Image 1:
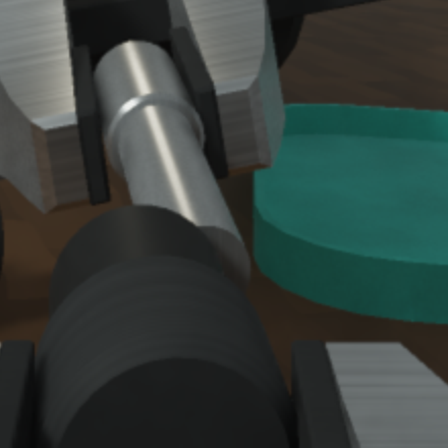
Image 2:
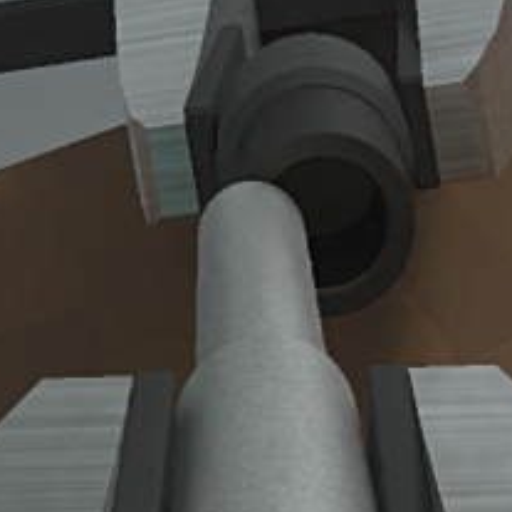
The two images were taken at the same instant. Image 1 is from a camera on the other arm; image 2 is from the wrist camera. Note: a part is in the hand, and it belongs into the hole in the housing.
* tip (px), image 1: (203, 274)
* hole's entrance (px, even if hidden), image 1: (136, 292)
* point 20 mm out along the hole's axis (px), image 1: (118, 194)
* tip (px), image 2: (251, 235)
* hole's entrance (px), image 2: (323, 225)
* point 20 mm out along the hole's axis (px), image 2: (341, 352)
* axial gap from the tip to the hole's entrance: 1.0 mm
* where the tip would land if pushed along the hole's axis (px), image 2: (251, 230)
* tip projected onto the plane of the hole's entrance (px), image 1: (204, 279)

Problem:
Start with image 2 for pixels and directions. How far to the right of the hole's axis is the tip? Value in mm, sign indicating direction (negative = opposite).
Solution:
-6.1

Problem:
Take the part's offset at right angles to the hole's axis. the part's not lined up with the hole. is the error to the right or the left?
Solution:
to the left

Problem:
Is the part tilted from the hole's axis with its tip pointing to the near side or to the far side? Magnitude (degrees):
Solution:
2° to the far side

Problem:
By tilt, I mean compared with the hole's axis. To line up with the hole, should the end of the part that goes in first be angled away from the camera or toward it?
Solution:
toward

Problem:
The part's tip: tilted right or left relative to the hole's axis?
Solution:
left

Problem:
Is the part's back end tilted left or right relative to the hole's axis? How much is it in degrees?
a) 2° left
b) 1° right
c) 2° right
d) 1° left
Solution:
c
